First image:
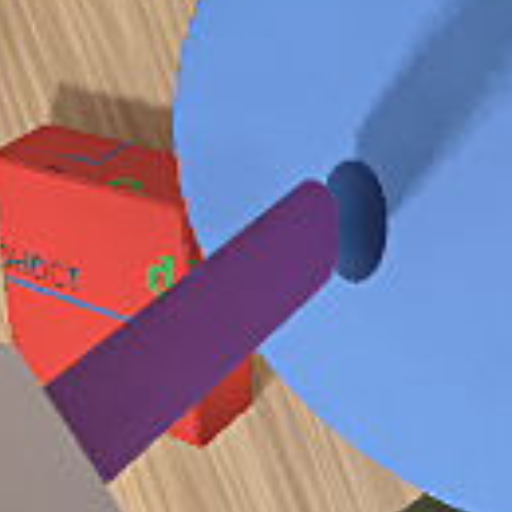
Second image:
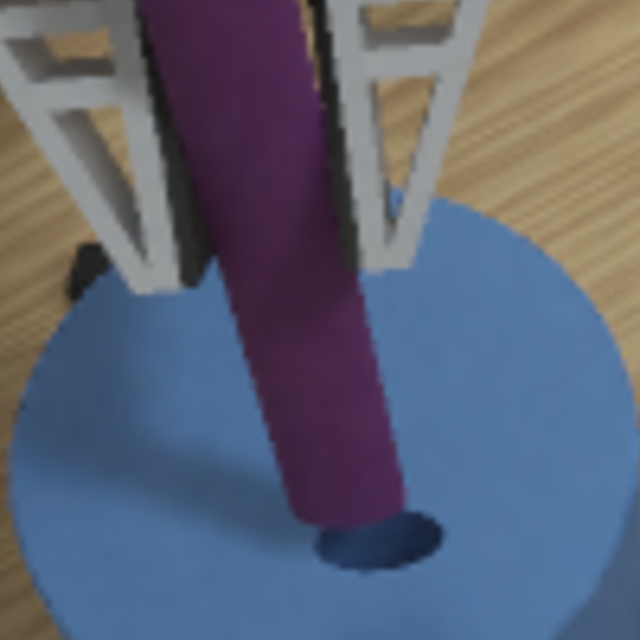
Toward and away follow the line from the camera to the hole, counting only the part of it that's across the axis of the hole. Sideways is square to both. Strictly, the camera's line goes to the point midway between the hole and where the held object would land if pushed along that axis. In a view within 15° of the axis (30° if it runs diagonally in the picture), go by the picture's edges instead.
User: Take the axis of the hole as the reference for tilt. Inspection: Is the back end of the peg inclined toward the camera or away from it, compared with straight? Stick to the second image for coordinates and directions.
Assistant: The back end is inclined 2° away from the camera.
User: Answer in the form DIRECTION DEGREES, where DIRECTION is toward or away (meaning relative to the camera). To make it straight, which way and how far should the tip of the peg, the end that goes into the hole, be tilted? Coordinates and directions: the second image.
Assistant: away 2
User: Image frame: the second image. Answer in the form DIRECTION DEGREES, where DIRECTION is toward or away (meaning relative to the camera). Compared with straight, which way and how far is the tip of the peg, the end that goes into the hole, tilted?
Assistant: toward 2
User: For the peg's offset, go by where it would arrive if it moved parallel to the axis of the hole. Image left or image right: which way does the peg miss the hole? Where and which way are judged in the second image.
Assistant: Image left
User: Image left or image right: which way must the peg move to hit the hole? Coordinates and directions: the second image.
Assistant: Image right
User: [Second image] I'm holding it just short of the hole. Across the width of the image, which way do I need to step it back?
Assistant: To the right.
